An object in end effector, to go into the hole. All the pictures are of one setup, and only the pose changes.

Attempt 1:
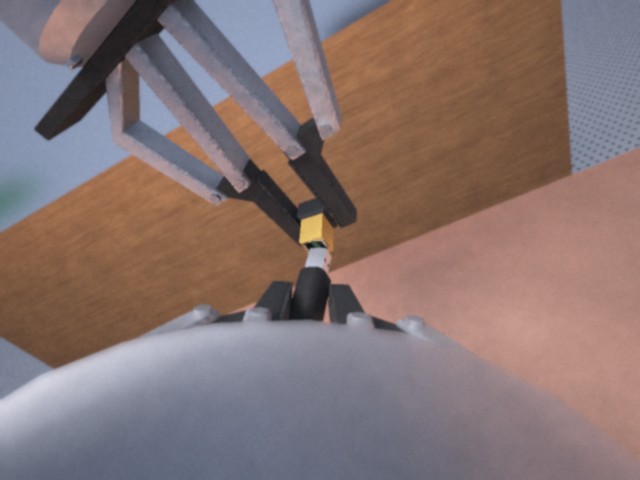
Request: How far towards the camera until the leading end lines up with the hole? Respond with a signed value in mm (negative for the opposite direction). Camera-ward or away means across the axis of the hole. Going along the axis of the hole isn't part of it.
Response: 3

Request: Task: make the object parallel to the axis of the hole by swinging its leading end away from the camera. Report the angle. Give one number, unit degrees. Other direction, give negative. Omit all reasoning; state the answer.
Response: -2

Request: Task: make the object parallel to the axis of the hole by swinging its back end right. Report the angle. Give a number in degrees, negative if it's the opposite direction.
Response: 9

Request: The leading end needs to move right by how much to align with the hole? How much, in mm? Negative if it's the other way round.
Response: -2

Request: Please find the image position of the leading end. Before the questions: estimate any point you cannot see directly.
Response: (321, 253)

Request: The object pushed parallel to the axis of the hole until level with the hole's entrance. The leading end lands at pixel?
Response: (321, 251)

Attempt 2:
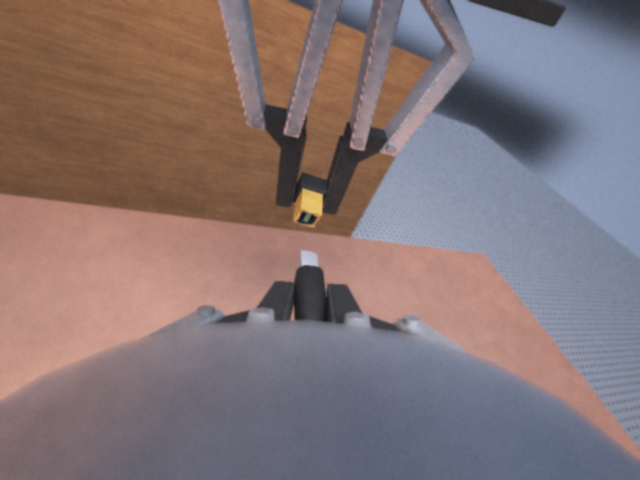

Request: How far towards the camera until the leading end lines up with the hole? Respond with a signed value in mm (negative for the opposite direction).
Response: 3

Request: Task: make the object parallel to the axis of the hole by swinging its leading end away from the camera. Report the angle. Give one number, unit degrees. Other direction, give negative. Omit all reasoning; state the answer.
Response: -17

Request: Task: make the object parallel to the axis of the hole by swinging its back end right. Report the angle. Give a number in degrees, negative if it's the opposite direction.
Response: -4

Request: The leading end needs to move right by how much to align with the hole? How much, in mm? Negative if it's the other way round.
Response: -1

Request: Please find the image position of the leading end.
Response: (307, 257)

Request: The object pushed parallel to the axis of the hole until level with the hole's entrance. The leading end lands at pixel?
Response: (310, 222)

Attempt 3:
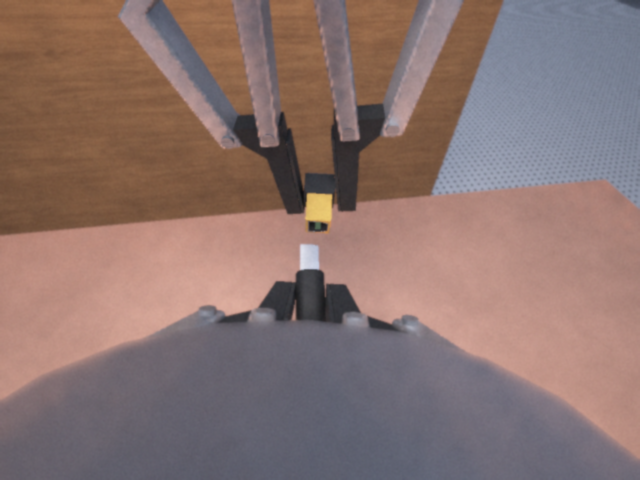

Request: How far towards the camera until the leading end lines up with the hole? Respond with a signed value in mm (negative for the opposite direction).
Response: 4

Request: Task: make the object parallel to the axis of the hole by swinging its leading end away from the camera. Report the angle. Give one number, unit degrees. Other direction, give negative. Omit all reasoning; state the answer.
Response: 0

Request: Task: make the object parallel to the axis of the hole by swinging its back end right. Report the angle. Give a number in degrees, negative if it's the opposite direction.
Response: -4

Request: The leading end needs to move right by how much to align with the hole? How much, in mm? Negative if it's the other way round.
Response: 3

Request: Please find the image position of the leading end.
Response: (309, 248)

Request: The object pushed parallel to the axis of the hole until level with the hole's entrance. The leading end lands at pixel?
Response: (310, 231)
